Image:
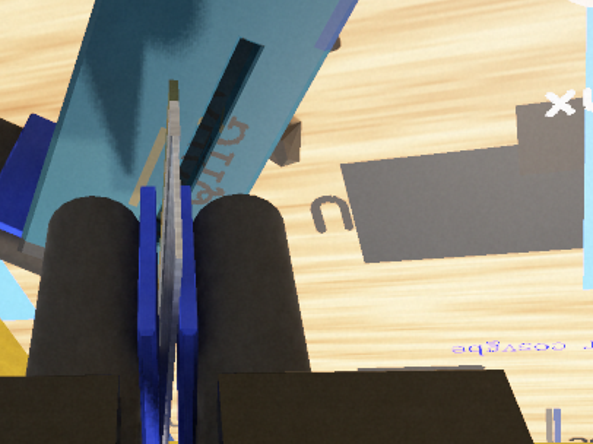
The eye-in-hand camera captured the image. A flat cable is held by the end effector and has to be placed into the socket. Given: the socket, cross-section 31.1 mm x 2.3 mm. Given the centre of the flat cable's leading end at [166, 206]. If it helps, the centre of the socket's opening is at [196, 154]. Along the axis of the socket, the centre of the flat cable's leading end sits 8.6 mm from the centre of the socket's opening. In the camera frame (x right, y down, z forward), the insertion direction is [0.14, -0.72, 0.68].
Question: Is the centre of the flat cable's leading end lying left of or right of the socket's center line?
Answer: Left
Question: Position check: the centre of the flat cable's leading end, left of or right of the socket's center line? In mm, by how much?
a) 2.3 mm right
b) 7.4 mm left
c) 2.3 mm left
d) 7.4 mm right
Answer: c
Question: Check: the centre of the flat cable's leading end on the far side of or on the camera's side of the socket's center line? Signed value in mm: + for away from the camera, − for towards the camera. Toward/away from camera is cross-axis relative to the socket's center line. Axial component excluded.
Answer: +0.6
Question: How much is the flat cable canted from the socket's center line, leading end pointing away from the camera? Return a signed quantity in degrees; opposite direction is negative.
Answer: +8
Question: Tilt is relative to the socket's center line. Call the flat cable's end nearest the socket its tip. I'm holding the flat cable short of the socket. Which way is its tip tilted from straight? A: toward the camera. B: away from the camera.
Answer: B
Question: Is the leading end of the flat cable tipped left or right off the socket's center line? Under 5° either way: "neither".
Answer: Left
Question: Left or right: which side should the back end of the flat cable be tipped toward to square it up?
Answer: Left
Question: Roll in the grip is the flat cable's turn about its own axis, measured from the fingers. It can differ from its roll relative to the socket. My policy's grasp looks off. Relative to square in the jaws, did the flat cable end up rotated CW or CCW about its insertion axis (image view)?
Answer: CW
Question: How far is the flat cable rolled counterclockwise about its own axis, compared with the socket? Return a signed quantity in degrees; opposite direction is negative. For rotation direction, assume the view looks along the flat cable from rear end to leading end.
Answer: +16
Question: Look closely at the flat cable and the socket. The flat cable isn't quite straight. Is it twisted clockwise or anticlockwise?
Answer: anticlockwise
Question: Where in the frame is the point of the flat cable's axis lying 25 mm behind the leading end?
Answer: [168, 381]
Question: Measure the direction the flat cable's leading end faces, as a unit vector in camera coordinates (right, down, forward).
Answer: [-0.01, -0.64, 0.77]
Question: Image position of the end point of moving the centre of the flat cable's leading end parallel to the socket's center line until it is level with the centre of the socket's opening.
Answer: [176, 154]
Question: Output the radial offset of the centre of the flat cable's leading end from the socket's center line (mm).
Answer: 2.3 mm
